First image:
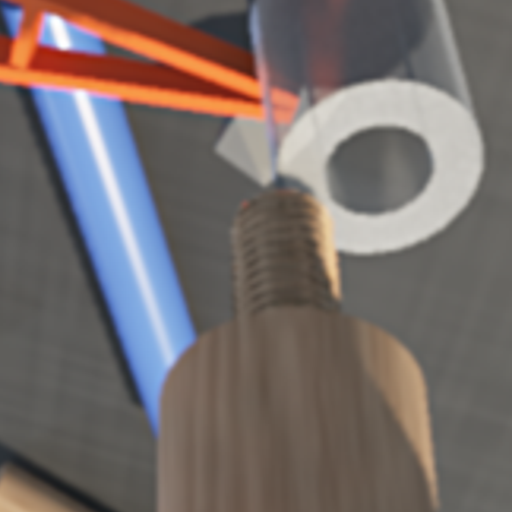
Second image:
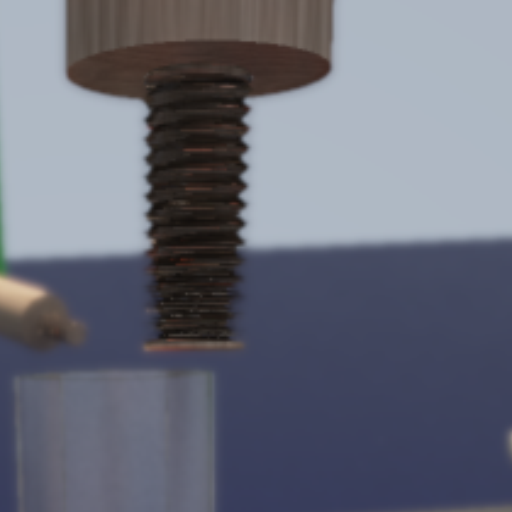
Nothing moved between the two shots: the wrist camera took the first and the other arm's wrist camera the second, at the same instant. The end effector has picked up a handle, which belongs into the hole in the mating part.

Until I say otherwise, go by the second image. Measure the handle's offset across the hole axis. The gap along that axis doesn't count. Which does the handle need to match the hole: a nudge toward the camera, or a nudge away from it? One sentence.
It needs a nudge away from the camera.
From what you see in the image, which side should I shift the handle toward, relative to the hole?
The left
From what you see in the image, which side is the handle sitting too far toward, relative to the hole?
The right
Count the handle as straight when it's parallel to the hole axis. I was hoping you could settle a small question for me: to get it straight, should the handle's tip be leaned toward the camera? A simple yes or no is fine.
Yes
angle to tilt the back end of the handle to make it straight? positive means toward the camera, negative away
-4°
